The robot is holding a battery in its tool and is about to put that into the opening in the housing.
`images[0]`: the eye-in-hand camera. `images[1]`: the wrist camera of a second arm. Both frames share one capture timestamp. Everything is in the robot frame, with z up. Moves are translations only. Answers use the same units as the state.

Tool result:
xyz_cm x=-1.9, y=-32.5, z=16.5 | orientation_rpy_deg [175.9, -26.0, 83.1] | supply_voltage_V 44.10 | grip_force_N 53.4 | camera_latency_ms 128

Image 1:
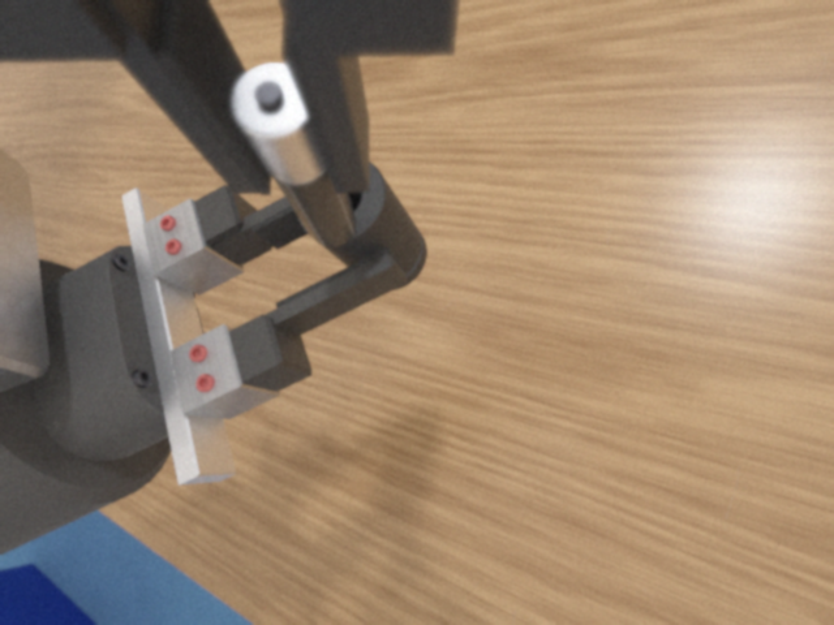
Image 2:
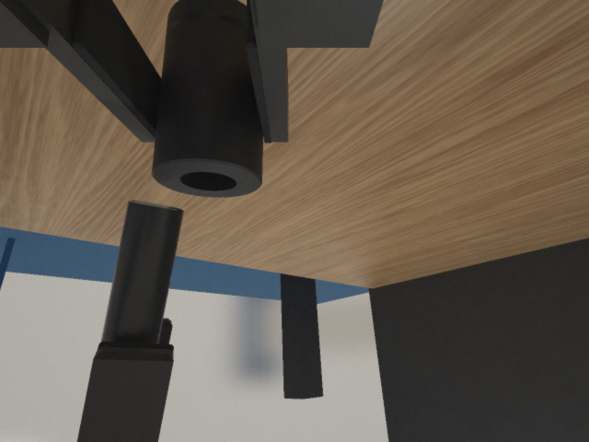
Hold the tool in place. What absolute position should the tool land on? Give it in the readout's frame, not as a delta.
x=-1.9, y=-32.5, z=16.5
